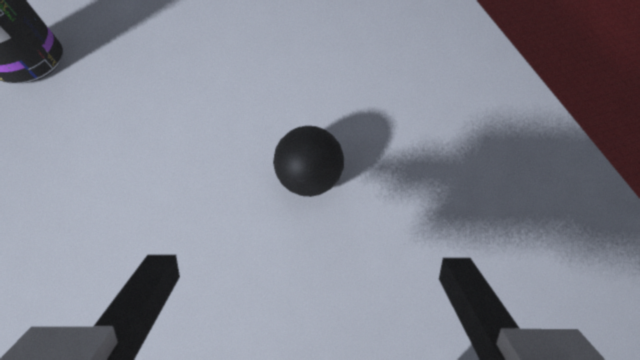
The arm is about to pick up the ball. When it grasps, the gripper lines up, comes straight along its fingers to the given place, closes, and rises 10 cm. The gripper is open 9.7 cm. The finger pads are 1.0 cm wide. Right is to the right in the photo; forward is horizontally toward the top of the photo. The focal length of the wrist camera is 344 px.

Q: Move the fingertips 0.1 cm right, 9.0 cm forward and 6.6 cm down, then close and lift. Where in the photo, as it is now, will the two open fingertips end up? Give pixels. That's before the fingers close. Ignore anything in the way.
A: (240, 150) and (386, 153)

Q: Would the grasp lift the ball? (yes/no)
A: yes

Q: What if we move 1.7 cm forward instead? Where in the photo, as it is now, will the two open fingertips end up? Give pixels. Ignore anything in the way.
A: (187, 220) and (432, 223)

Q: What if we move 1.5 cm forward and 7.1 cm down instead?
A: (226, 265) and (393, 267)
